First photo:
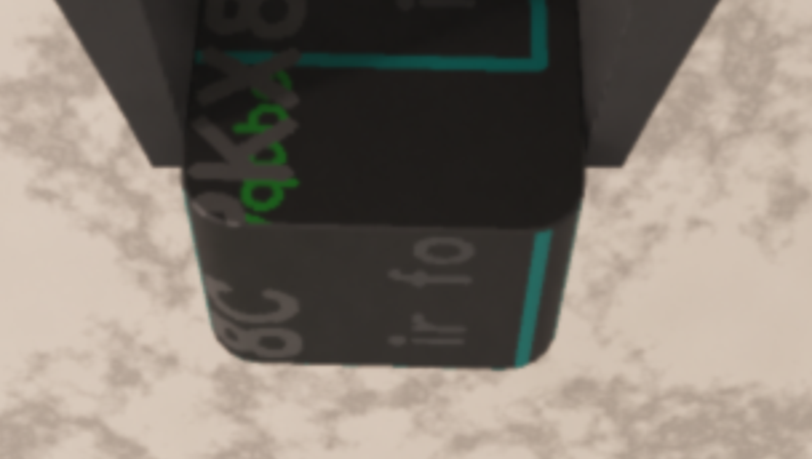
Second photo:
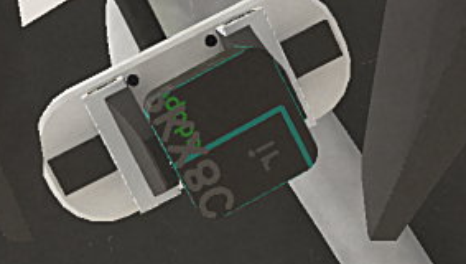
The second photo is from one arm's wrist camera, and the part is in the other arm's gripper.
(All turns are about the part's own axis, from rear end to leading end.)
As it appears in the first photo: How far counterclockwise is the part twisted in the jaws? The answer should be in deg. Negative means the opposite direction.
-2
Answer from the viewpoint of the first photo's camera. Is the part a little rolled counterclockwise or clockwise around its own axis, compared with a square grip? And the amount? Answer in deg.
2 degrees clockwise
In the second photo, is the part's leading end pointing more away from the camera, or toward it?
toward
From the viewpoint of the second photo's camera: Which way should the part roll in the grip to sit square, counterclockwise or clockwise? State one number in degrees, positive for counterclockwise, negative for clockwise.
-2
